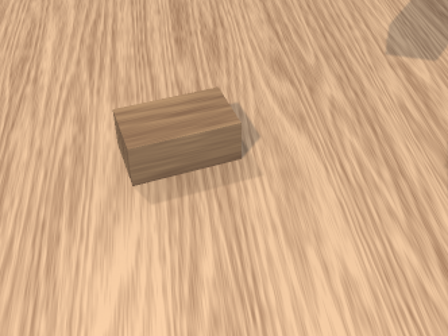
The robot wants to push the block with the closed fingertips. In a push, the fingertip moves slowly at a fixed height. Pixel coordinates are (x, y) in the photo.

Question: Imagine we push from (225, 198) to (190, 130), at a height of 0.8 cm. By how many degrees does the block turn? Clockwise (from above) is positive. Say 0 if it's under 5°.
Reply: -54

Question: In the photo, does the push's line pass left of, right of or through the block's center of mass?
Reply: Right of it

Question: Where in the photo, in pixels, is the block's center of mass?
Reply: (177, 134)

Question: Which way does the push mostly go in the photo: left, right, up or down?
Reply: up
